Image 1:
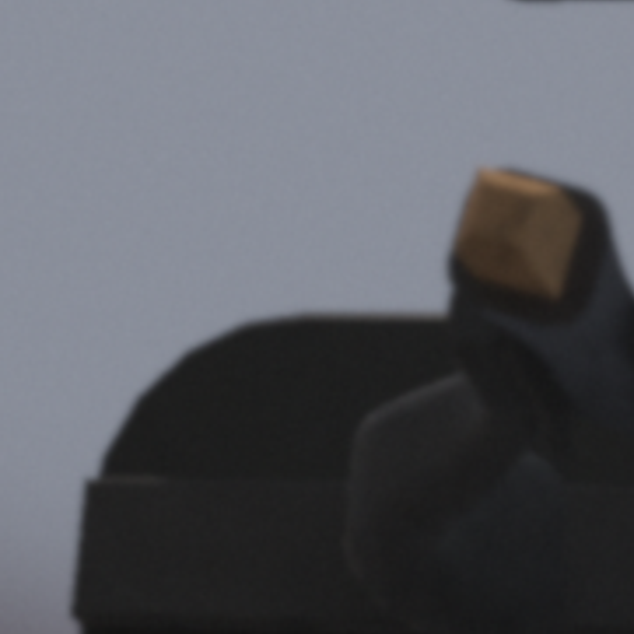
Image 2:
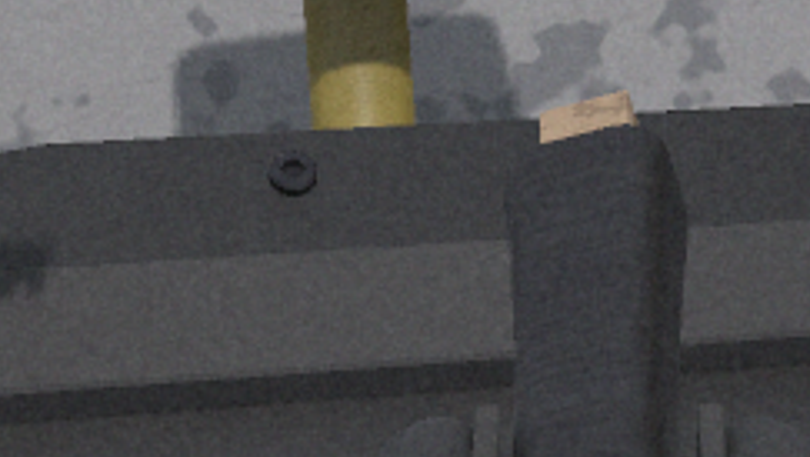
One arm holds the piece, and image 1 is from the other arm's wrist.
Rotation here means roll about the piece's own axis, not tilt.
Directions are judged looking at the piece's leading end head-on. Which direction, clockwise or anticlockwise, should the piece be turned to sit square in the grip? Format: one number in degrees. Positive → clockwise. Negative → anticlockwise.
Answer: -16
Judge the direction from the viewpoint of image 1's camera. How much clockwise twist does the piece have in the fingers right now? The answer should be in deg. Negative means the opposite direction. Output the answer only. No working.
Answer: 16
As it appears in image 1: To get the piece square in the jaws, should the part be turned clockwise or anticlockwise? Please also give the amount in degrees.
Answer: Anticlockwise, 16°
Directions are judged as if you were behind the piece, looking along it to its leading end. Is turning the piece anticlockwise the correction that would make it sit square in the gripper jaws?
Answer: No
